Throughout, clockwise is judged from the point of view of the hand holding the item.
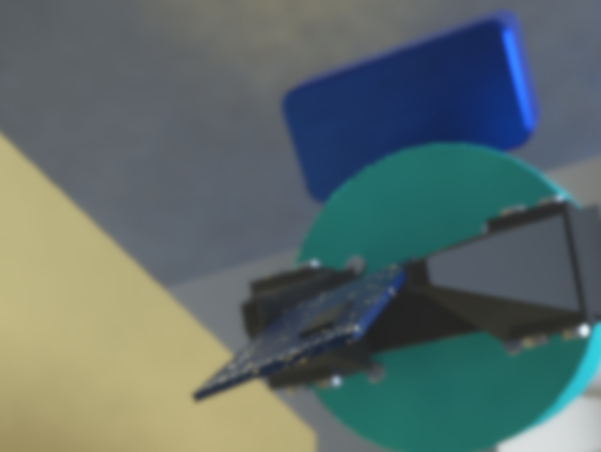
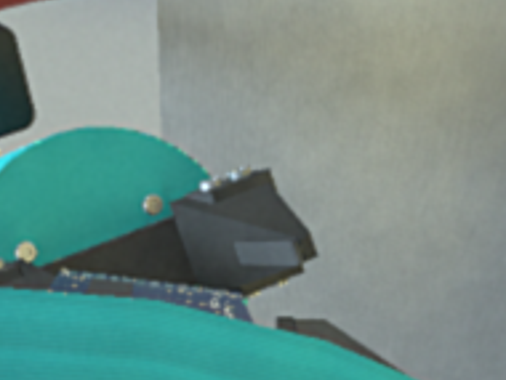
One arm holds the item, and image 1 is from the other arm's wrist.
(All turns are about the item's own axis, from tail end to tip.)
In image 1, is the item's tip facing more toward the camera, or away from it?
toward

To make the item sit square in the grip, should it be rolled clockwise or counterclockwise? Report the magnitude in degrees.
counterclockwise, 8°

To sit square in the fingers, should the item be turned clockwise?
no
